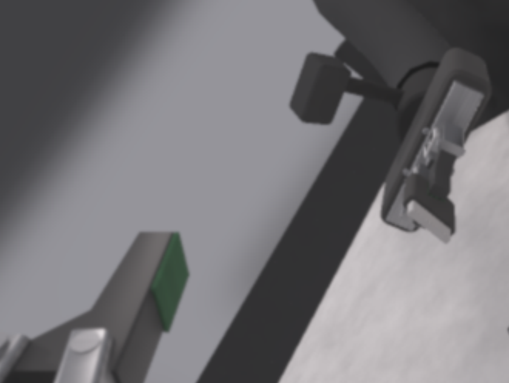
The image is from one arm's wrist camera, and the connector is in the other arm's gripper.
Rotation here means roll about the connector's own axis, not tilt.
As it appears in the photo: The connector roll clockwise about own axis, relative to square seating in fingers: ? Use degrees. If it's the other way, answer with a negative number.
+17
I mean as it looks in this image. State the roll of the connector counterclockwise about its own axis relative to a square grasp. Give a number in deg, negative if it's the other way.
-17
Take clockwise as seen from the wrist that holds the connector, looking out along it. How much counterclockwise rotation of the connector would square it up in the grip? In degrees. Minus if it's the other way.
-17
